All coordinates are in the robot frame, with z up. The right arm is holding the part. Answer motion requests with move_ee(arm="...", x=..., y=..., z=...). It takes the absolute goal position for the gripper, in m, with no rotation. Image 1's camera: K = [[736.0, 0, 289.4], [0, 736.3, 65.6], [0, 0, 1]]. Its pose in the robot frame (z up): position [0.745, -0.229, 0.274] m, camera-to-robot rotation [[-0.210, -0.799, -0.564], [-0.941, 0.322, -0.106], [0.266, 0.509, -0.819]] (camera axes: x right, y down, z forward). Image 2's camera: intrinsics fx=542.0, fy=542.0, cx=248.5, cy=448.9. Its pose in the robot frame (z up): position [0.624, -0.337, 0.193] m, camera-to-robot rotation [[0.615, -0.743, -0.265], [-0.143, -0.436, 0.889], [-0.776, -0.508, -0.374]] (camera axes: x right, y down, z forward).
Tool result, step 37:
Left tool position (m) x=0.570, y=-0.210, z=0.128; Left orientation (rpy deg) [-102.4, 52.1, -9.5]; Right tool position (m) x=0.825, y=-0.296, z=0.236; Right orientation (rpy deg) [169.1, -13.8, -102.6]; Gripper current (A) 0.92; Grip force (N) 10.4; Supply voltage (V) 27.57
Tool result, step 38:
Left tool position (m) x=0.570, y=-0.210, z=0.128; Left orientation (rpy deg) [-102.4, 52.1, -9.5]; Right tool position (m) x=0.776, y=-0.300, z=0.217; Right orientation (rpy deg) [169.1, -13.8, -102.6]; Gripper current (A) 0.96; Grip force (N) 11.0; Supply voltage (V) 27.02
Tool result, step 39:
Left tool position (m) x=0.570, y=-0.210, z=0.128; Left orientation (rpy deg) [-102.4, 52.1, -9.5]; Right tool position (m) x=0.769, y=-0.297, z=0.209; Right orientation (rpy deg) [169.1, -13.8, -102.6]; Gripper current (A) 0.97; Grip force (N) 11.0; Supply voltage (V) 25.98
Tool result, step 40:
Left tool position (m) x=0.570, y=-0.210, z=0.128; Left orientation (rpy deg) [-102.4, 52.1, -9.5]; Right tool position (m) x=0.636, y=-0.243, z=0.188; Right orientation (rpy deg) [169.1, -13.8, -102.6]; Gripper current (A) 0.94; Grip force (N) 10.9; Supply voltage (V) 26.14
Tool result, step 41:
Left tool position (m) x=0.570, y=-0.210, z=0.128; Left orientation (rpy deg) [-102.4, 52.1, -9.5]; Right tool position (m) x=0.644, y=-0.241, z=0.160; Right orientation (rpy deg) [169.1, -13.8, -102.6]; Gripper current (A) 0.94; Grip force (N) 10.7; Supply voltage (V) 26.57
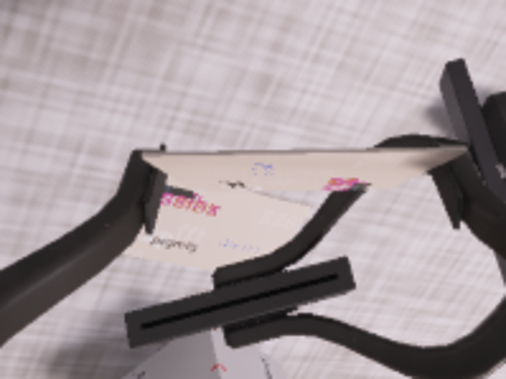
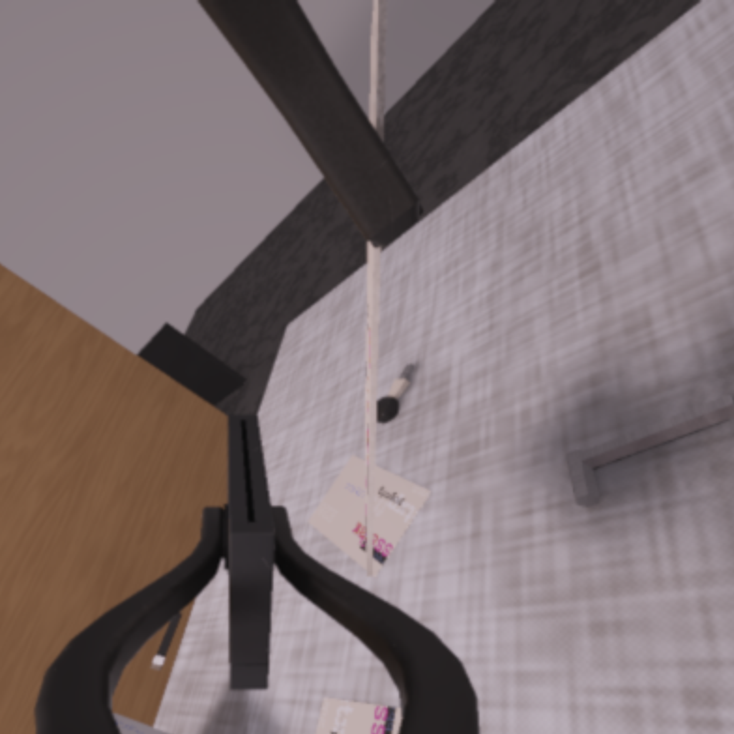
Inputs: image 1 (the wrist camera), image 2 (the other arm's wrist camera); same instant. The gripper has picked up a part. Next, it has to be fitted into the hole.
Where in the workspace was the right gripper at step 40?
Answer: x=0.636, y=-0.243, z=0.188
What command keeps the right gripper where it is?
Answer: move_ee(arm="right", x=0.644, y=-0.241, z=0.160)
